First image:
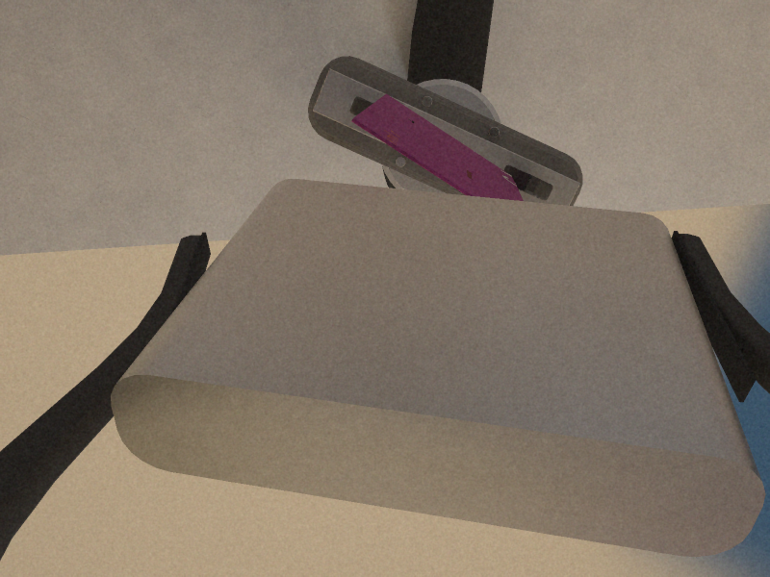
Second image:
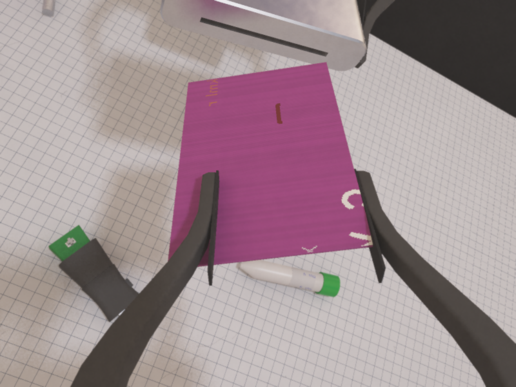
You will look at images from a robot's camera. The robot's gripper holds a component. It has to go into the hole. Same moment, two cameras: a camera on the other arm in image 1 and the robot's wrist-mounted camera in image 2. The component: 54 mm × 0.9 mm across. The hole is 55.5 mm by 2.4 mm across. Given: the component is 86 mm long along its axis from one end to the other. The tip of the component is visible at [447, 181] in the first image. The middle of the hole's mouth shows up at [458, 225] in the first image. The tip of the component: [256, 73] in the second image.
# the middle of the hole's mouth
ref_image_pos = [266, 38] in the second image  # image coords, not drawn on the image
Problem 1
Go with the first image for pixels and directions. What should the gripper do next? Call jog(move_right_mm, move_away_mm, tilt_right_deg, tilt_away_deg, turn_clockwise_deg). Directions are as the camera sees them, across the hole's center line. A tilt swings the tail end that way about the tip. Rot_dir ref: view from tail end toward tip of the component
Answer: jog(4.6, 1.4, 3, -13, 29)
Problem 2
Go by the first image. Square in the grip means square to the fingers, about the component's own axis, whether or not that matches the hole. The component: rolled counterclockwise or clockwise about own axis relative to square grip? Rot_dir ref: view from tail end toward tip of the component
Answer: Counterclockwise
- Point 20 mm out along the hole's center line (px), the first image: [465, 188]
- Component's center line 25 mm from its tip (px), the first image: [448, 164]
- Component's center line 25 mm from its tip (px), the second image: [259, 112]
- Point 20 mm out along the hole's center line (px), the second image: [269, 74]
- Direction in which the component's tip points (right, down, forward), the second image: [-0.04, -0.74, 0.67]
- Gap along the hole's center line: 19 mm
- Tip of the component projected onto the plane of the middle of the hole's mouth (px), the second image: [255, 38]
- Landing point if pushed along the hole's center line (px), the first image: [439, 215]
